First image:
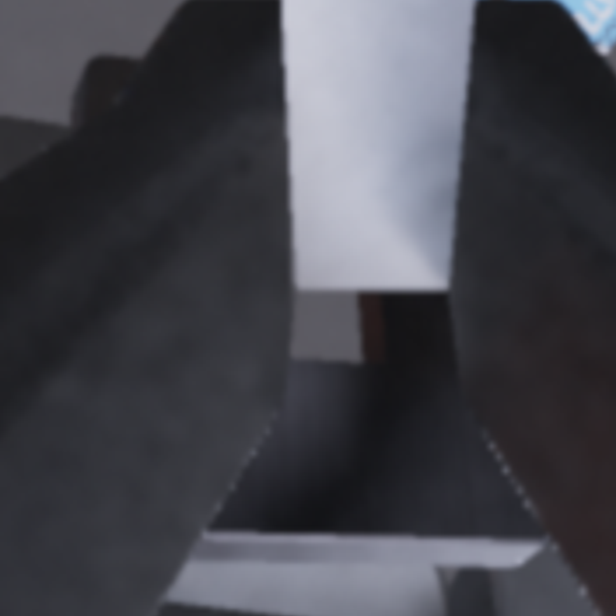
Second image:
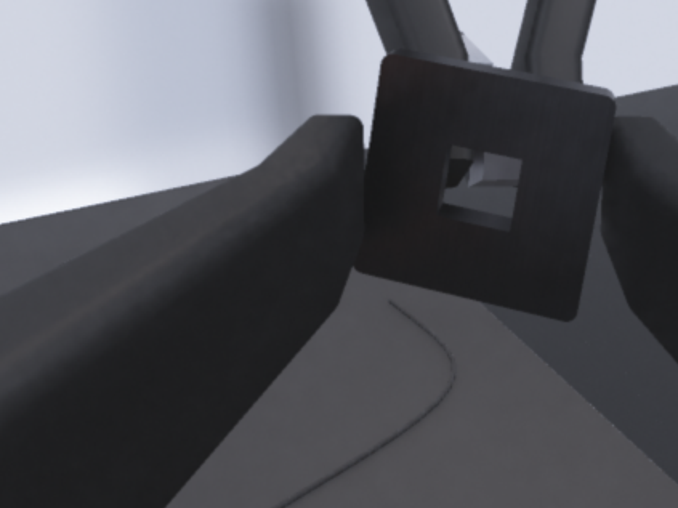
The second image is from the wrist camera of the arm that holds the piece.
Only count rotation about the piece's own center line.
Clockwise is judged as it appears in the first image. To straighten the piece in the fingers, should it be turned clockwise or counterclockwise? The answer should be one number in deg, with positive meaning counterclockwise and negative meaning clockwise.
-8.5

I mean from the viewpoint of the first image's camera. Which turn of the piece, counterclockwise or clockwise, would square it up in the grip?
clockwise
